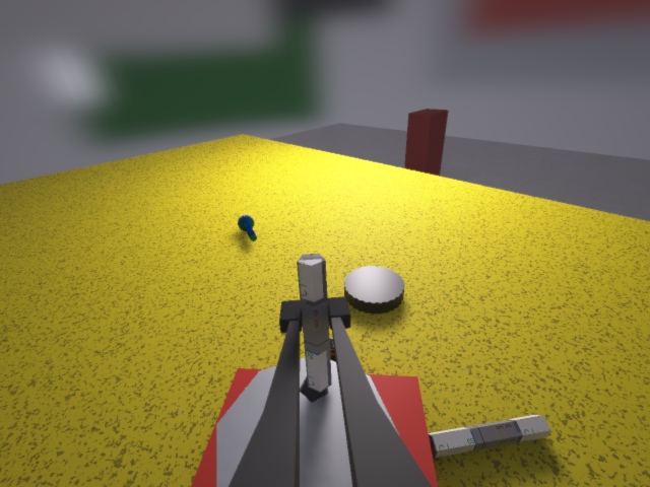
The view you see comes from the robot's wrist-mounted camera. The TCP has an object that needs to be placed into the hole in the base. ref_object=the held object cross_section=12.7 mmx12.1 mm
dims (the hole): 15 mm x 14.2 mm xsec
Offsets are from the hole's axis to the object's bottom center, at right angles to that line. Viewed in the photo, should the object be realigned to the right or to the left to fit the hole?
Left

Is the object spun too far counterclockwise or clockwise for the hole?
Counterclockwise

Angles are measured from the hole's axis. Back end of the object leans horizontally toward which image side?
Right

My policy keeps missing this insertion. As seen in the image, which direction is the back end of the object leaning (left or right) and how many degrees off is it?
Right, 2 degrees

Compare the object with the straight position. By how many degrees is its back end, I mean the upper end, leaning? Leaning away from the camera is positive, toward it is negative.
+8°

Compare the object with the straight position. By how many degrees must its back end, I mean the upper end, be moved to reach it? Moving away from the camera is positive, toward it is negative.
-8°

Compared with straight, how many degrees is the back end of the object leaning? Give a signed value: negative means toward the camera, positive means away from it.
+8°
